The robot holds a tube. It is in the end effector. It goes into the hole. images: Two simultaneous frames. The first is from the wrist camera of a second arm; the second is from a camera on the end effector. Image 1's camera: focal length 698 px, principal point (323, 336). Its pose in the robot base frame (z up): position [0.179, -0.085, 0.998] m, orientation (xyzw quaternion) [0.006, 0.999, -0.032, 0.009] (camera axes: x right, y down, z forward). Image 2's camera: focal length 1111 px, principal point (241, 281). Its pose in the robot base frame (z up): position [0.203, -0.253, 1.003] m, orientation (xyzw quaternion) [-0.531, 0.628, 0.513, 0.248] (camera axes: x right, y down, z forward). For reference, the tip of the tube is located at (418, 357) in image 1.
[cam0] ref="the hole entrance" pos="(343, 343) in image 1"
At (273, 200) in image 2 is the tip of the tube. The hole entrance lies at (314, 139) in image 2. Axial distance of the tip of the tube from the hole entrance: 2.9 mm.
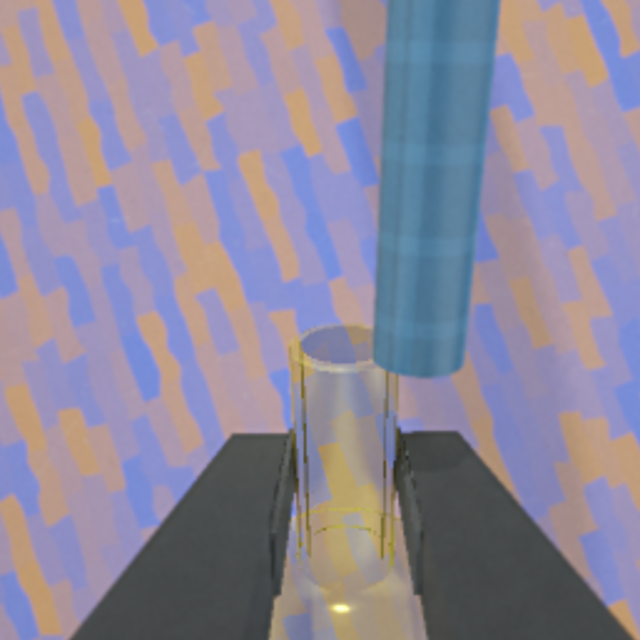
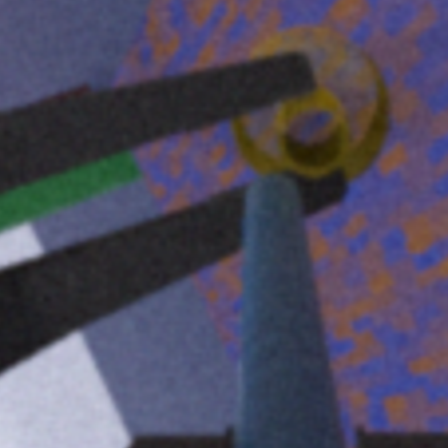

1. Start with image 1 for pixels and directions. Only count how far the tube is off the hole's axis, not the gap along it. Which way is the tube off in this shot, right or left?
It's off to the right.
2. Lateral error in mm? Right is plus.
7.8 mm
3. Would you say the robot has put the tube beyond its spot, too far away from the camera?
No
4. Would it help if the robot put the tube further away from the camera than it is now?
Yes
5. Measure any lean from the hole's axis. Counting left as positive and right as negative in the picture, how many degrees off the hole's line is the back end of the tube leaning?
-2°
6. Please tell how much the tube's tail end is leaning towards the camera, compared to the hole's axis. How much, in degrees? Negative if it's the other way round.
-1
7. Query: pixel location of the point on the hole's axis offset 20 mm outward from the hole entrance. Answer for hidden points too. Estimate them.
(342, 165)
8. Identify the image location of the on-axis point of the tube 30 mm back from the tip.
(441, 25)
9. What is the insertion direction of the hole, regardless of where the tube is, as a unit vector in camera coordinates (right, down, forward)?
[0.02, 0.91, 0.42]
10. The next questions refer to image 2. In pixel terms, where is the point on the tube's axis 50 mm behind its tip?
(279, 285)
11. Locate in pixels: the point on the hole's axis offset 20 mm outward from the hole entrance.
(317, 157)
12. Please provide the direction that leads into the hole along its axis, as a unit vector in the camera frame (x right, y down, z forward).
[0.04, -0.26, 0.97]
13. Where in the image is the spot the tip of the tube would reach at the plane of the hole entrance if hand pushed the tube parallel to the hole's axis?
(273, 197)
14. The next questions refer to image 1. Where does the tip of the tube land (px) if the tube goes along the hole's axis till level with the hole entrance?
(417, 382)
